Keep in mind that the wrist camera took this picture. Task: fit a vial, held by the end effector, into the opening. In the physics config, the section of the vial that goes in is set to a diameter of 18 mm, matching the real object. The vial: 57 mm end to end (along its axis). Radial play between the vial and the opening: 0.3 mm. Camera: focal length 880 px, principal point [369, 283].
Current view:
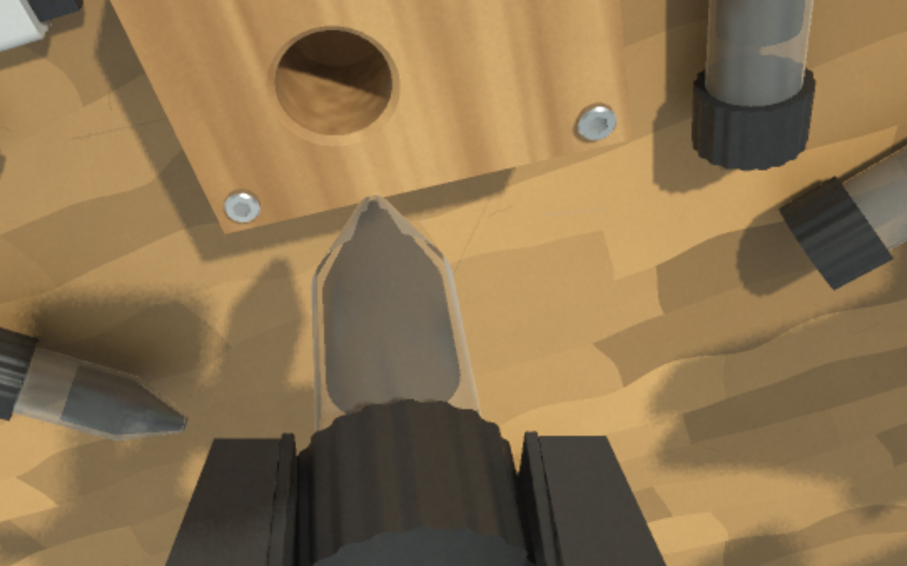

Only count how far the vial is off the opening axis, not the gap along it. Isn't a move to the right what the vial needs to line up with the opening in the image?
No
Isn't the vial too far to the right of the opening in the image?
Yes
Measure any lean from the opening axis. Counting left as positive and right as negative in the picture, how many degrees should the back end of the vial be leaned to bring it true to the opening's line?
3°
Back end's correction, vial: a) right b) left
b
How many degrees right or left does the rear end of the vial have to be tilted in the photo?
3° left.
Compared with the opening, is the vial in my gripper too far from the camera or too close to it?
It's too far from the camera.
